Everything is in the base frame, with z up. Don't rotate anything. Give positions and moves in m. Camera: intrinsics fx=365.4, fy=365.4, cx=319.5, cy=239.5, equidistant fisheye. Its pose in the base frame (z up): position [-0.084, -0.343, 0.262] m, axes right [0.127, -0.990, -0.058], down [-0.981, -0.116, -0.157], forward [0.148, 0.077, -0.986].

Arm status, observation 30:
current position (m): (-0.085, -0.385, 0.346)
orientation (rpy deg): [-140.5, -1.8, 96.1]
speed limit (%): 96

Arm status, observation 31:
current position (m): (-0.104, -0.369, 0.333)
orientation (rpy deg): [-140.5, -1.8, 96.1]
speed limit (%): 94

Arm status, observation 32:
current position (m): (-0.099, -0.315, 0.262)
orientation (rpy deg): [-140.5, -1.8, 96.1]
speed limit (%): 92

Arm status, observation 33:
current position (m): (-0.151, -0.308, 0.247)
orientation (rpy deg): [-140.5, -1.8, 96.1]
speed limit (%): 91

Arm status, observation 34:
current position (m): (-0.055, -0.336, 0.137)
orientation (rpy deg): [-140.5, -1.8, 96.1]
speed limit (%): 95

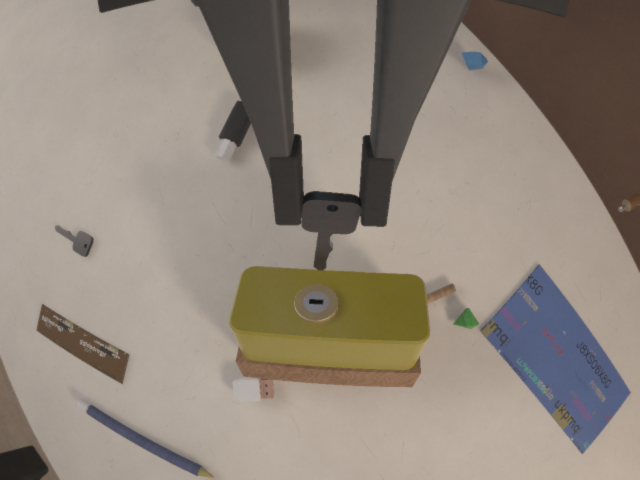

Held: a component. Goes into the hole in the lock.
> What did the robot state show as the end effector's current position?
(-0.055, -0.336, 0.137)
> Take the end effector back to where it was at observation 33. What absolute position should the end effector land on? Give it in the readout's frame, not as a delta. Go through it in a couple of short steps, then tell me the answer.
Now at (-0.055, -0.336, 0.137)
Move by (-0.096, 0.028, 0.110)
x: -0.055 - 0.096 = -0.151
y: -0.336 + 0.028 = -0.308
z: 0.137 + 0.110 = 0.247
Answer: (-0.151, -0.308, 0.247)
